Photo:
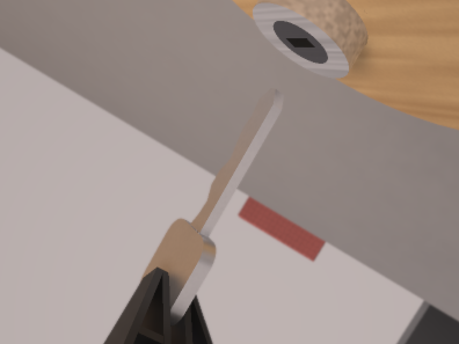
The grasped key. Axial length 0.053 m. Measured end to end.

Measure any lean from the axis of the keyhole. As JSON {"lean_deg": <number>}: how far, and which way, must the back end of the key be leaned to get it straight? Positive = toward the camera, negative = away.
{"lean_deg": 8}

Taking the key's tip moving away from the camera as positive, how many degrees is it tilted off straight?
-8°

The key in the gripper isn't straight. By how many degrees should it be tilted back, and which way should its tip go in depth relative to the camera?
8°, tip away from the camera

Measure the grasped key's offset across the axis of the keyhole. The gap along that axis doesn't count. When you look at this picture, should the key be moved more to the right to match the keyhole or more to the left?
left

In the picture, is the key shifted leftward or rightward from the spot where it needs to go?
It's shifted rightward.
